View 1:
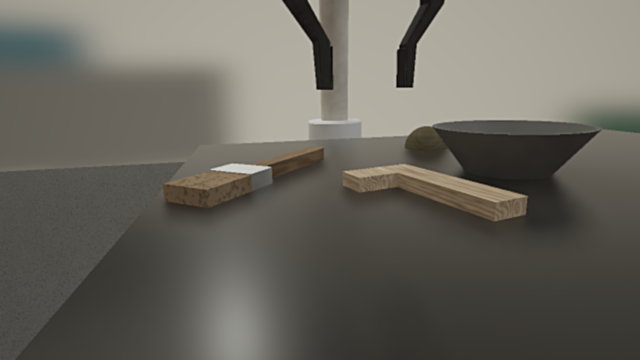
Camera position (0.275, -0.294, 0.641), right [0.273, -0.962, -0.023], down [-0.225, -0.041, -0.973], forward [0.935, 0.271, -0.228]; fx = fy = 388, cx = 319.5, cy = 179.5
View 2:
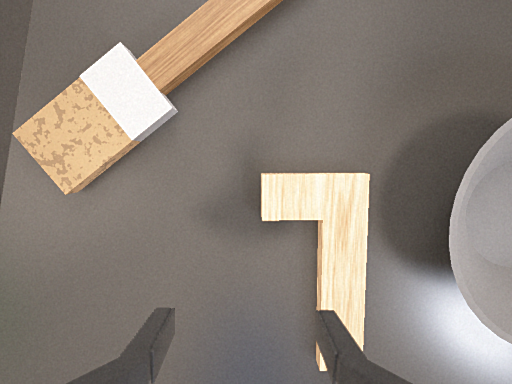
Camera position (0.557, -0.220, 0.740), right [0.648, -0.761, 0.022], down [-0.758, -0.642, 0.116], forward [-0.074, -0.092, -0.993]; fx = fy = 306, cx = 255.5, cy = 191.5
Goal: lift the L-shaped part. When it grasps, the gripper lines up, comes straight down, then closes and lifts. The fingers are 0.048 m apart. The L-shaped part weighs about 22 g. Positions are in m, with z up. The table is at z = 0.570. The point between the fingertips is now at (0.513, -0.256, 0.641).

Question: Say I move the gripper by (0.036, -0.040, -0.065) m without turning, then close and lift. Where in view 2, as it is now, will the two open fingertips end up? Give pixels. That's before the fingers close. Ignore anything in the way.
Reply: (300, 255) and (386, 257)

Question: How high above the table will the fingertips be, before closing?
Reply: 0.006 m

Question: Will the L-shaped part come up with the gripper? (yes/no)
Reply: yes

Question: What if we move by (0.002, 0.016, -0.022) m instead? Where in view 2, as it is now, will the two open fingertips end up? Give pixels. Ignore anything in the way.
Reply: (160, 265) and (277, 267)

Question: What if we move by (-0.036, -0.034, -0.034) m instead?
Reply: (201, 380) and (302, 381)

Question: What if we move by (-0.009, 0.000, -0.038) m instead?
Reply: (181, 291) and (284, 293)

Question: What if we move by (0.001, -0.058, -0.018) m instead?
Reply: (296, 380) and (409, 381)
